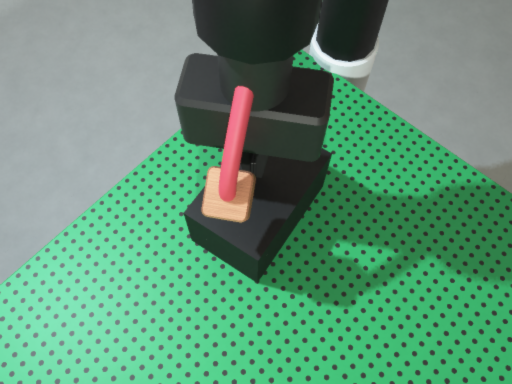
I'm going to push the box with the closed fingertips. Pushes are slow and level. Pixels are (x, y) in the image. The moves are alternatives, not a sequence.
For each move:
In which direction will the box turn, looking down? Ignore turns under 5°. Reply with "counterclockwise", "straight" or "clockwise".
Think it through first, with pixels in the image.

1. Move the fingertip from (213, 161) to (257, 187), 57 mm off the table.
Center of mass: (259, 198)
Looking along the push, its line passes 2 mm left of the center of mass.
That leaves almost no lever to turn it.
Answer: straight

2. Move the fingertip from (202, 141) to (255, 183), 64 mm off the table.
Center of mass: (259, 198)
Looking along the push, its line passes 1 mm left of the center of mass.
That leaves almost no lever to turn it.
Answer: straight
